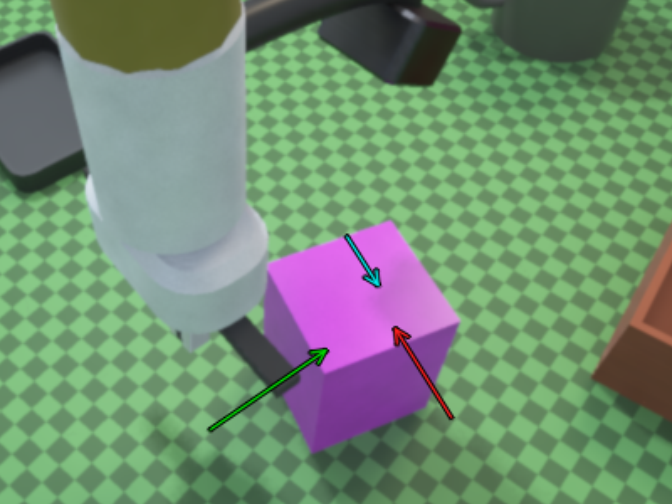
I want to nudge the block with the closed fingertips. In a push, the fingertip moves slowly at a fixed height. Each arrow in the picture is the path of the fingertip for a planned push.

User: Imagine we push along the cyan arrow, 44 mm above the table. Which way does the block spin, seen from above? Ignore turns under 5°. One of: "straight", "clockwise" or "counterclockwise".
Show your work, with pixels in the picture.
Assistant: The push goes from (346, 236) to (377, 284).
In the picture, it goes mostly down.
The center of mass is at (350, 340). Projected to the push's height, it's at (351, 333).
The push's line passes right of the center of mass.
Pushing down, right of the center of mass, turns it clockwise.
Answer: clockwise
